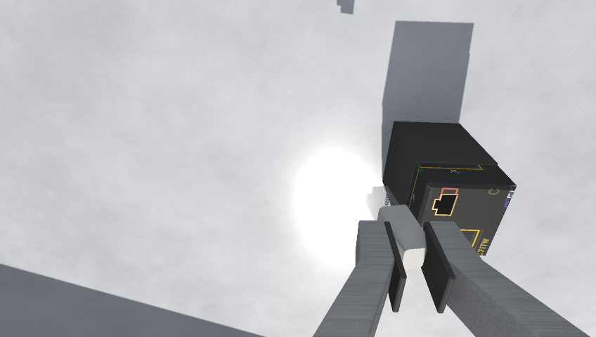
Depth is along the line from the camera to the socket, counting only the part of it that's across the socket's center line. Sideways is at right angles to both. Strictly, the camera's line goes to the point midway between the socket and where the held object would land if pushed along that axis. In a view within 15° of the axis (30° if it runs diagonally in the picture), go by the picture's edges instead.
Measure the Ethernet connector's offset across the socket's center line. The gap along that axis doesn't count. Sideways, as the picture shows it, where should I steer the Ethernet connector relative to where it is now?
Further right

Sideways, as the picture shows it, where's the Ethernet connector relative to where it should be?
Too far left

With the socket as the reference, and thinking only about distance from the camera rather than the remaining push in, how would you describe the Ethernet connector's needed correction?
Further from the camera

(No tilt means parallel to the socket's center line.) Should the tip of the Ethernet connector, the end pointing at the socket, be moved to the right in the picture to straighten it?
Yes

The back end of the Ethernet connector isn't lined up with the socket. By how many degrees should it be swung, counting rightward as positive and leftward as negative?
-8°

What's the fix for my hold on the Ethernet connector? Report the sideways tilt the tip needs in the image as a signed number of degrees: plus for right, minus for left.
8°
